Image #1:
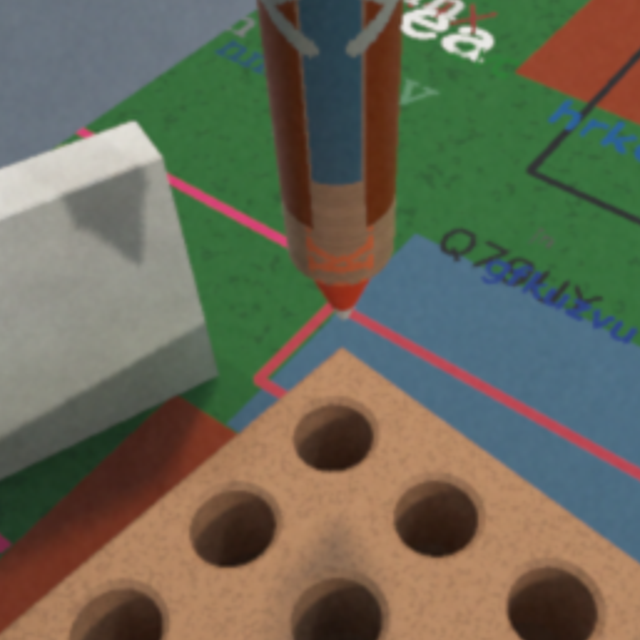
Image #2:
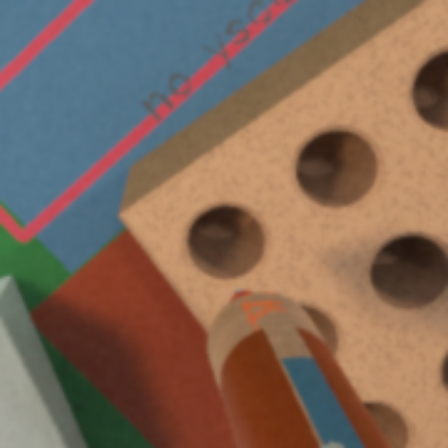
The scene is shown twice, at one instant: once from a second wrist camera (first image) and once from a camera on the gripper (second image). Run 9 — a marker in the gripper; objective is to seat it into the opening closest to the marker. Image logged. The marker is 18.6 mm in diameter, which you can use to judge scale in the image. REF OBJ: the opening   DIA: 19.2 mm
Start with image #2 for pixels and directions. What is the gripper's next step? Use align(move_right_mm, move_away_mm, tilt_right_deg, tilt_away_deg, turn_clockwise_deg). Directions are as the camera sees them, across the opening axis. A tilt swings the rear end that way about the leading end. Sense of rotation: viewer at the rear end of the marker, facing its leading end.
align(-1.0, 4.1, -6, -1, 0)
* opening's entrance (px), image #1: [332, 434]
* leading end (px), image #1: [343, 315]
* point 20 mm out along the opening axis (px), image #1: [328, 384]
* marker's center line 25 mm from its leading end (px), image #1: [340, 234]
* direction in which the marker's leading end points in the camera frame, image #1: [-0.03, 0.49, 0.87]
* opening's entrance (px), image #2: [226, 245]
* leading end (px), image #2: [238, 293]
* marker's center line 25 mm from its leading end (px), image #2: [263, 348]
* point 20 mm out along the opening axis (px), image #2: [230, 273]
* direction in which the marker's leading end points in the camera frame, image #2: [-0.02, -0.24, 0.97]
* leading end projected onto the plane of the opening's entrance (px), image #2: [228, 228]
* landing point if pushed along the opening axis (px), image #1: [350, 432]
